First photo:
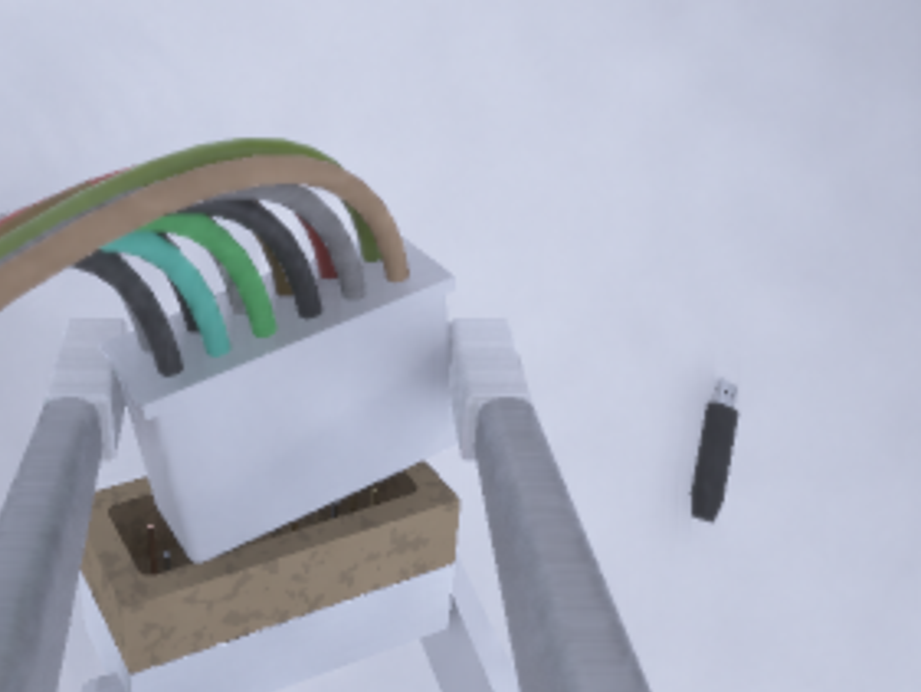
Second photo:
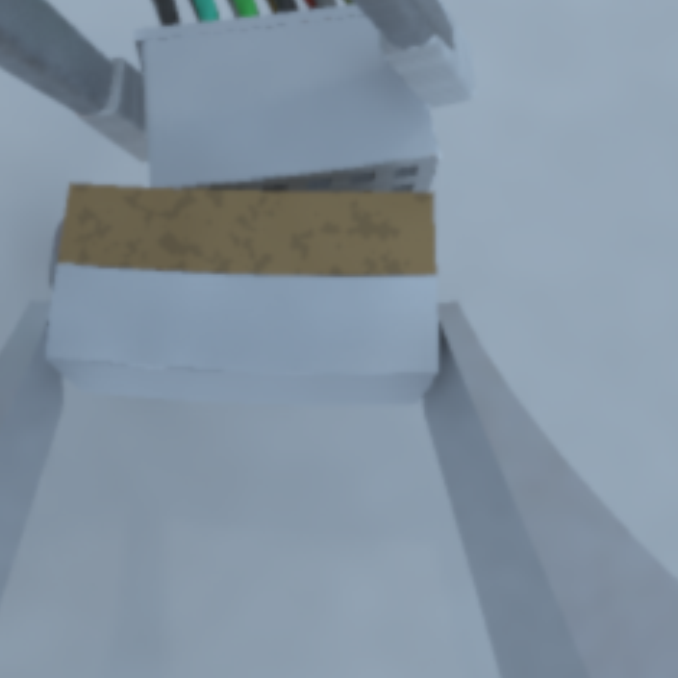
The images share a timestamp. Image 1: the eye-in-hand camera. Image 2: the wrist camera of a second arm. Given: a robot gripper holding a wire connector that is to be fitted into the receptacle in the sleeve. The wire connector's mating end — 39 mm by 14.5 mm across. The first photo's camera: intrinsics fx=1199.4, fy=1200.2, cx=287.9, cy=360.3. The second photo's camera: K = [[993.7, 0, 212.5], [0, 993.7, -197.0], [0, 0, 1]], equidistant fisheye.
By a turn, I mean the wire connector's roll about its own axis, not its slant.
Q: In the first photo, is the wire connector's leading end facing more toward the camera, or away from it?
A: Away
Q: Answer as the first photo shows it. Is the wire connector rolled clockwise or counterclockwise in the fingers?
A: Counterclockwise
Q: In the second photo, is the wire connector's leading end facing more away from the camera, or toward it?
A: Toward
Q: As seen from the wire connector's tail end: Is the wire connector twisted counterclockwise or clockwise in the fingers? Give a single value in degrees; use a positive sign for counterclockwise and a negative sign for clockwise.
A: 26
